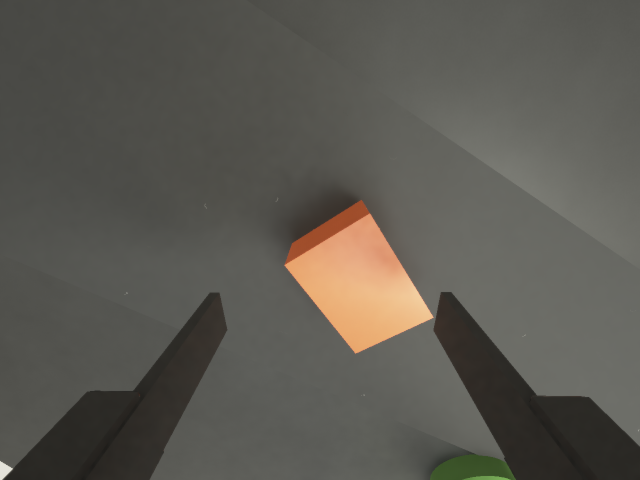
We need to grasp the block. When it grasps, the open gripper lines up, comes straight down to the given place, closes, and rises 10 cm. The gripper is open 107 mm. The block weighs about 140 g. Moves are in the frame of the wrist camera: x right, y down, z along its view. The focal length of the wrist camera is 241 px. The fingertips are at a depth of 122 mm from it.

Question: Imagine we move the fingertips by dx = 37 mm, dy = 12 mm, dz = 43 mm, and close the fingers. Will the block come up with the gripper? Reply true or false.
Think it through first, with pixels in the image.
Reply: Open fingertips: (302, 308) and (459, 308)
Their height above the table: 21 mm
Way in: clear.
The fingers overlap it by 12 mm from their tips.
Width at the pads: 71 mm
Once gripped, the pads press on it about 15° from head-on.
Weight: about 140 g
Center of mass: (358, 278), 24 mm horizontally from the middle of where it's gripped
The pads can hold that.
Answer: true

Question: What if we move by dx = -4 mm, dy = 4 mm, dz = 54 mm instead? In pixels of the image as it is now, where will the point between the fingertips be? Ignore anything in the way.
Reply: (319, 293)

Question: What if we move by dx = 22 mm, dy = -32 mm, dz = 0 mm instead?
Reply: (372, 247)
